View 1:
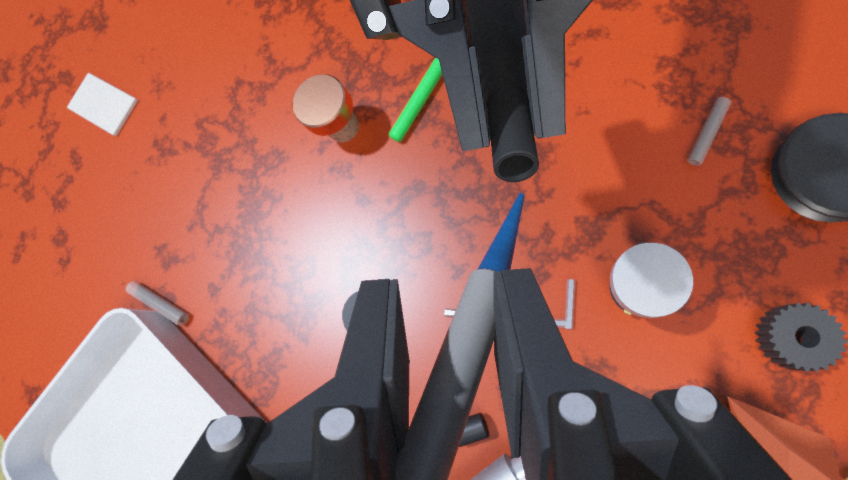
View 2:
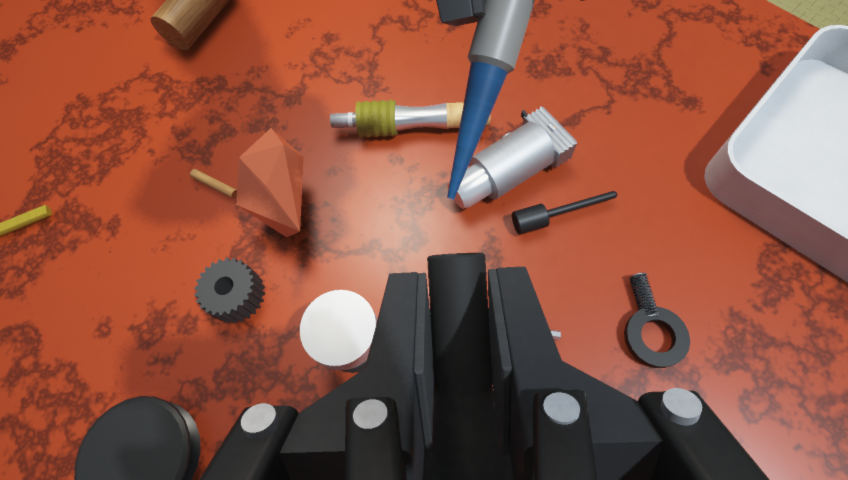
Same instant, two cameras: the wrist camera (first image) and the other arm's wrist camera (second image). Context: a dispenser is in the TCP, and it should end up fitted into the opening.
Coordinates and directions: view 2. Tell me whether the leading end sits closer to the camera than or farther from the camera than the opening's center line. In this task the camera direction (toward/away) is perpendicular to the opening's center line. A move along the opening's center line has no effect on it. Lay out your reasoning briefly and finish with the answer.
View 2: leading end at (450, 198), opening at (455, 254)
View 1: leading end at (521, 195), opening at (516, 168)
Let g be the gap along the axis, d the offset away from view 2's camera, and s the offset to the right in view 2
s ≈ -0.4 mm
In view 2 it looks 11.1 mm out along the axis: 1.0 g + 0.04 d = 11.1
In view 1 it looks 6.7 mm out along the axis: 0.73 g + 0.69 d = 6.7
Solving: g = 11.2 mm, d = -2.1 mm
Answer: closer
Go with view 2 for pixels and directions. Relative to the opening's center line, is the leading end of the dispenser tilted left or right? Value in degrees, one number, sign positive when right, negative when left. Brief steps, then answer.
Leading end at (450, 198)
30 mm back along its center line: (495, 46)
If it were straight, that would be at (441, 46)
The difference has a component of 52.8 px right
At about 5.2 px/mm, that's 52.8 / 5.2 = 10.2 mm
Its back end leans asin(10.2 / 30) = 20° that way, so its leading end points left
Answer: -20
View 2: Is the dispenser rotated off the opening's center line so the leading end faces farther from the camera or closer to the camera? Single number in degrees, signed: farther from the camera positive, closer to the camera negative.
6
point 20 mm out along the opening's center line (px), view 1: (524, 229)
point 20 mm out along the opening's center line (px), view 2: (450, 155)
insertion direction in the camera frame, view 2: [0.06, 1.00, 0.01]
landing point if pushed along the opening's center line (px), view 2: (453, 254)
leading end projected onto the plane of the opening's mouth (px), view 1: (517, 162)
